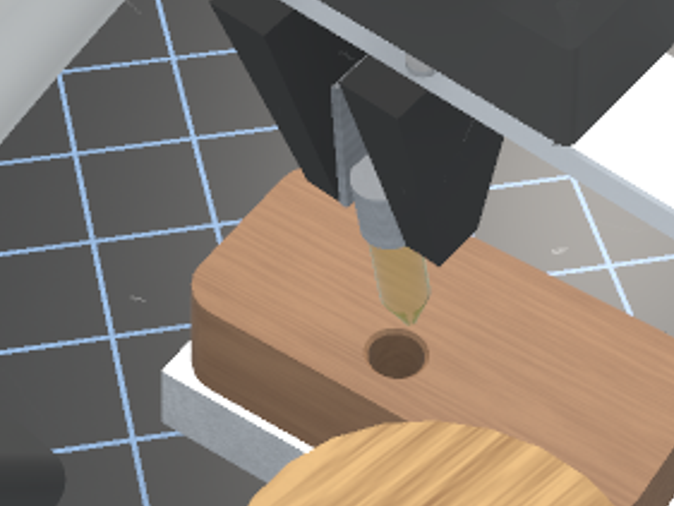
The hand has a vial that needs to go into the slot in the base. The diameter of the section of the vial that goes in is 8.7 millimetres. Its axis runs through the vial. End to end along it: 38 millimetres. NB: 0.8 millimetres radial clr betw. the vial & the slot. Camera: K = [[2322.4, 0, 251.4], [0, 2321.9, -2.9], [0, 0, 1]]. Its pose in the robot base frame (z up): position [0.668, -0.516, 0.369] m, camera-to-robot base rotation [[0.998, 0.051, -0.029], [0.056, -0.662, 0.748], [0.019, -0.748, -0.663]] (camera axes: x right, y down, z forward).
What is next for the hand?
Tilt the vial's tail end 10° right and 5° to the far side, pivoting on its leading end. Move the vial 0.002 m left and 0.008 m to the far side. Then push it straight in.
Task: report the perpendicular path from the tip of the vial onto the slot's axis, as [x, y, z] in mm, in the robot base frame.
[-1.3, 8.1, 0.0]
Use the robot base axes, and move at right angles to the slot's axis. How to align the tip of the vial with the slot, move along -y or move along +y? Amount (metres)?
0.008 m +y
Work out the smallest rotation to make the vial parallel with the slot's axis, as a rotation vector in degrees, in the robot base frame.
[-4, 10, 0]
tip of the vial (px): (410, 320)
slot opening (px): (396, 353)
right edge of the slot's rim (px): (425, 356)
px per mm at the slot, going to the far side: 4.3
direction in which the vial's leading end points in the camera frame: [0.16, 0.70, 0.70]
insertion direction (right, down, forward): [-0.02, 0.75, 0.66]
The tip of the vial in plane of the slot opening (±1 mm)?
no
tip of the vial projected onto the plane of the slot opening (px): (403, 389)
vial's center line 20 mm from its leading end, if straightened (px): (418, 240)
